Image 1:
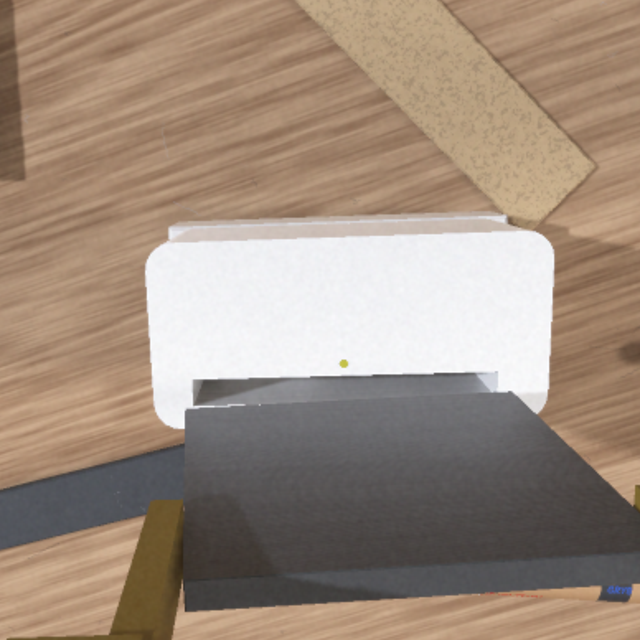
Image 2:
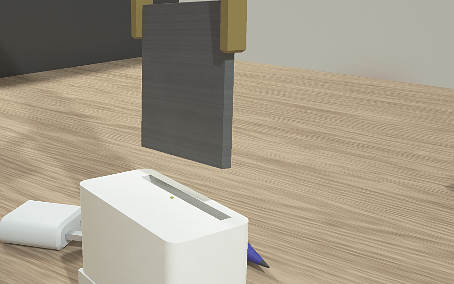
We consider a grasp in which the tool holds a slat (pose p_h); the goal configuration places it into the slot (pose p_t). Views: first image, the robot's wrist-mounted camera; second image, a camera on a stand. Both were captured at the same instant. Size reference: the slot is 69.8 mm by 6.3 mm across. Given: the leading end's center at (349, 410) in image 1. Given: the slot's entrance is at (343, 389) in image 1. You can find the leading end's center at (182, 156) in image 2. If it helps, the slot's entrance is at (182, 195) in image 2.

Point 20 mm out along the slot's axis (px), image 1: (349, 411)
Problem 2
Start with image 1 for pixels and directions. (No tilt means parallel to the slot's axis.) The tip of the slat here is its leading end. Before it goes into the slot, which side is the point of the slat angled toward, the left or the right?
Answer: It's angled toward the left.
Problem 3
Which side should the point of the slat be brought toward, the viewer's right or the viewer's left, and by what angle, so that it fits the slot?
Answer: The viewer's right, 6°
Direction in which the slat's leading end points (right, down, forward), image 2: [-0.03, 0.99, 0.15]
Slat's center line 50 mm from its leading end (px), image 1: (399, 513)
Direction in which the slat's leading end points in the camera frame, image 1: [-0.06, -0.34, 0.94]
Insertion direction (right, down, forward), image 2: [-0.03, 0.96, 0.27]
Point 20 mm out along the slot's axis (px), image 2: (182, 156)
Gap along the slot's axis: 19.8 mm
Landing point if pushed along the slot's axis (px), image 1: (344, 389)
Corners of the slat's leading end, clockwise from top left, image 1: (185, 408), (511, 390), (510, 413), (186, 431)
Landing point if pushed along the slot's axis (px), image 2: (182, 195)
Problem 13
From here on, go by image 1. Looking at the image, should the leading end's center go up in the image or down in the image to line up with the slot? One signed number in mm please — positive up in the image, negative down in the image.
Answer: 0.0
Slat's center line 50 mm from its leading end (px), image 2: (184, 50)
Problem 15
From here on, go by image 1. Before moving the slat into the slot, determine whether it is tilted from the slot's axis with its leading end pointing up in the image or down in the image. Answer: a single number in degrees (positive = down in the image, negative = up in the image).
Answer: -4
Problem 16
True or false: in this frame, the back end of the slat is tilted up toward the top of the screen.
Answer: False
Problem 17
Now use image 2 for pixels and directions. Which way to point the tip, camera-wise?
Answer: Away from the camera.
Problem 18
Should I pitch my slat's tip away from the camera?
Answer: Yes.
